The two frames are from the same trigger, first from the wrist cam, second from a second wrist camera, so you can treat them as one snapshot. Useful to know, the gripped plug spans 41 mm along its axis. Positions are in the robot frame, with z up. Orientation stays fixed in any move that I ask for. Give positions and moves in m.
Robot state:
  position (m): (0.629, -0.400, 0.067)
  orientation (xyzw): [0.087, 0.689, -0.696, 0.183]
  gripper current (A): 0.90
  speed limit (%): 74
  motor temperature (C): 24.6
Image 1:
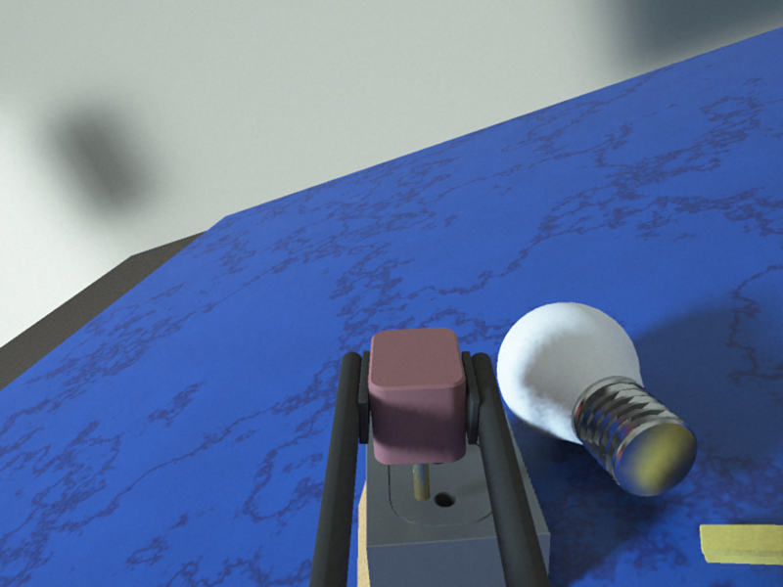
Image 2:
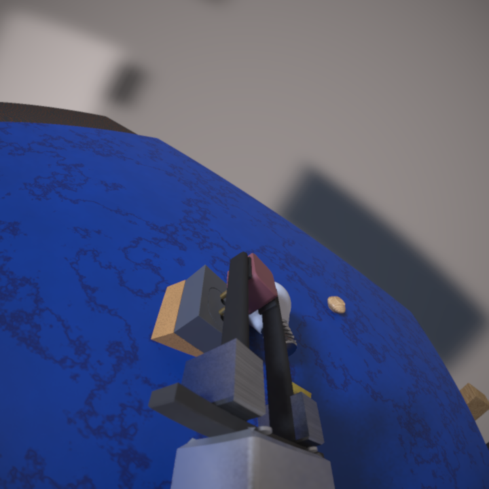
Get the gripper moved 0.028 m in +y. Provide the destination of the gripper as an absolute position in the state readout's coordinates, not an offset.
(0.629, -0.372, 0.067)
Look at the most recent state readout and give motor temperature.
24.6 C
